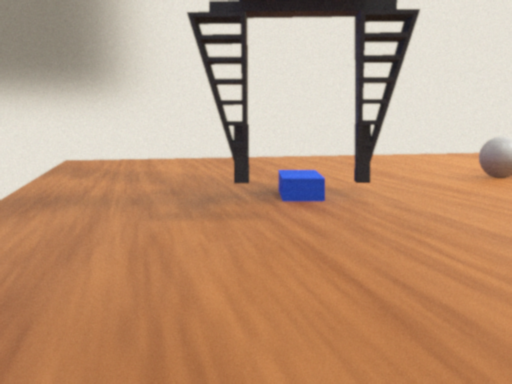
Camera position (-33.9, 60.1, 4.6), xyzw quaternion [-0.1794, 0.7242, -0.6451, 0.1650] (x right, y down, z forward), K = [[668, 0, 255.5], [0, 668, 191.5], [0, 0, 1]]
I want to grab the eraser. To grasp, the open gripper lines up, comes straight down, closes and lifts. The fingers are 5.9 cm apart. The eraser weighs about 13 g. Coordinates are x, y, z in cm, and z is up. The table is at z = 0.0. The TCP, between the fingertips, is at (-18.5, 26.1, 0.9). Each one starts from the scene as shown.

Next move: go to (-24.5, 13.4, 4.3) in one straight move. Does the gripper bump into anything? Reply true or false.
false

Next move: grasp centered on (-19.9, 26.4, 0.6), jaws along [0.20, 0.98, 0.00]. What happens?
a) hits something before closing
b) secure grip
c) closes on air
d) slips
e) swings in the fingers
d

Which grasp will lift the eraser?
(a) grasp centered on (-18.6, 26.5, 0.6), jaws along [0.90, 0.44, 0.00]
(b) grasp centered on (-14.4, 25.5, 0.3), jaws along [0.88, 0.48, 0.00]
(a)

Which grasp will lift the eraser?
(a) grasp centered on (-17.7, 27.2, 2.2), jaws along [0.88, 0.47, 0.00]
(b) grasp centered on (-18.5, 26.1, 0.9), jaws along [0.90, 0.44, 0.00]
(b)

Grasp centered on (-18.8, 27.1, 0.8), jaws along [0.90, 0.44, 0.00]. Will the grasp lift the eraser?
Yes

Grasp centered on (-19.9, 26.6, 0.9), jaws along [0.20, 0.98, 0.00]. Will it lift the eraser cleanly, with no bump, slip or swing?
No

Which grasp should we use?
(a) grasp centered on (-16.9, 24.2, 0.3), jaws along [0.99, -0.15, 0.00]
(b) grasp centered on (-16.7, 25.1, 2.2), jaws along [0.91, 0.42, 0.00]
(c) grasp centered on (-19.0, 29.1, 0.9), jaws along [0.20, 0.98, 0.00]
(a)

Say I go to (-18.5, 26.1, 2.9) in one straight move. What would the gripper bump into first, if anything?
Nothing

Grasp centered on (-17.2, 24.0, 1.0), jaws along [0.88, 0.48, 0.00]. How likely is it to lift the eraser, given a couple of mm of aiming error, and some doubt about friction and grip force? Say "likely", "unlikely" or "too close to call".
likely

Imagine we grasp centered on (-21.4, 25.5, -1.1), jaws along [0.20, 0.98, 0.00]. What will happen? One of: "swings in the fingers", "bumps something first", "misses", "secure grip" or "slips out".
bumps something first
